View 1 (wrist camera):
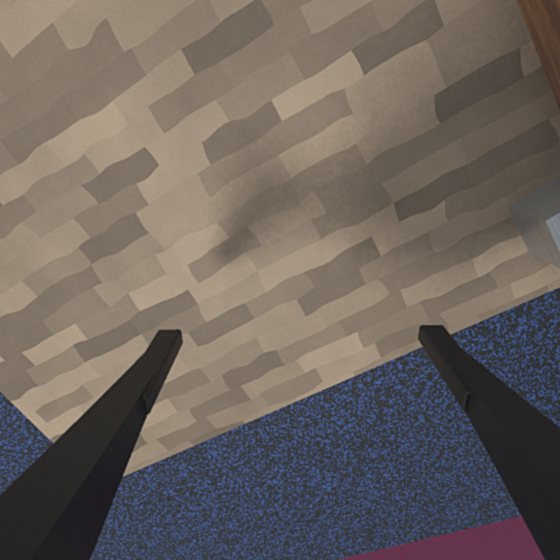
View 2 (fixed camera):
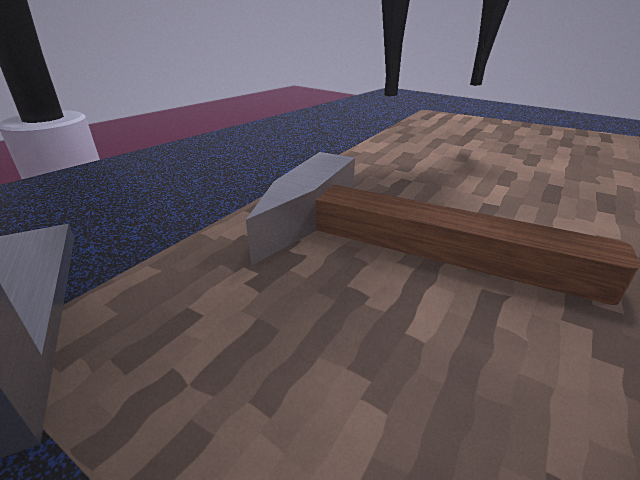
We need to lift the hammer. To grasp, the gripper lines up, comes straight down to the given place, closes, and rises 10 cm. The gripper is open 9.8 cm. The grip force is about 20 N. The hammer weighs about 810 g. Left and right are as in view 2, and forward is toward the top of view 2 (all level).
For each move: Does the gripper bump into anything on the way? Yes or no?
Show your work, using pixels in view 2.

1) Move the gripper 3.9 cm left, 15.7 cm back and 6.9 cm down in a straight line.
Path of the gripper's tip: [435, 89] to [423, 239]
Height above the table: 6.7 cm to -0.3 cm
After 11.8 cm, a finger hits the hammer at [369, 191].
Answer: Yes
